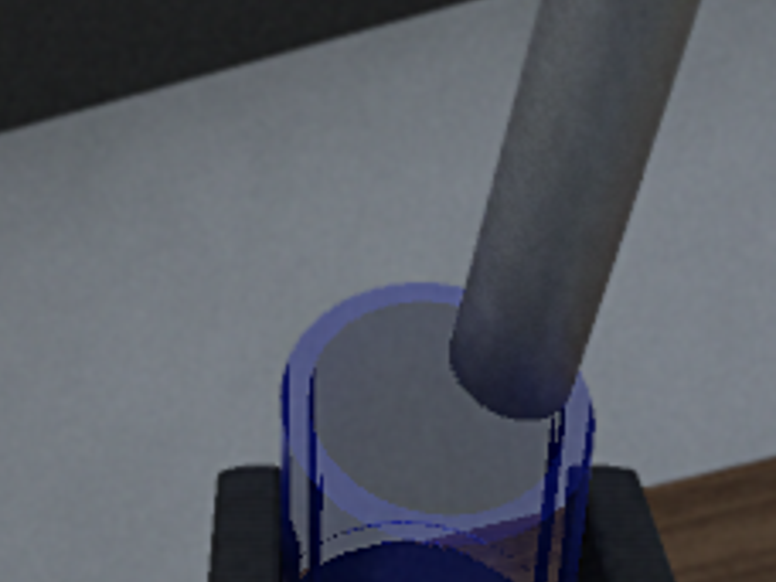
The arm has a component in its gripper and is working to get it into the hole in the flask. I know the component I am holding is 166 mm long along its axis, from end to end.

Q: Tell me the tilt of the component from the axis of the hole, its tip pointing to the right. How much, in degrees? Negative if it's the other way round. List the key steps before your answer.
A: Tip at (510, 365)
20 mm back along its center line: (571, 159)
If it were straight, that would be at (530, 147)
The difference has a component of 41.9 px to the right
At about 14.82 px/mm, that's 41.9 / 14.82 = 2.8 mm
Its back end leans asin(2.8 / 20) = 8° that way, so its tip points to the left
Answer: -8
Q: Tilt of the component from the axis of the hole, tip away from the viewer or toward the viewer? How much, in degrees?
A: Away, 1°
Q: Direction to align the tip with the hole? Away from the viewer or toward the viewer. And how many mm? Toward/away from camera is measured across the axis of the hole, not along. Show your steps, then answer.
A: Tip at (510, 365), hole at (435, 397)
Gap along the axis ≈ 0.8 mm
Pushed straight in, it lands at (509, 373)
Its miss has a component of 35.5 px away from the viewer
Scale that way ≈ 10.72 px/mm
Offset = 35.5 / 10.72 = 3.3 mm
Answer: Toward, 3.3 mm
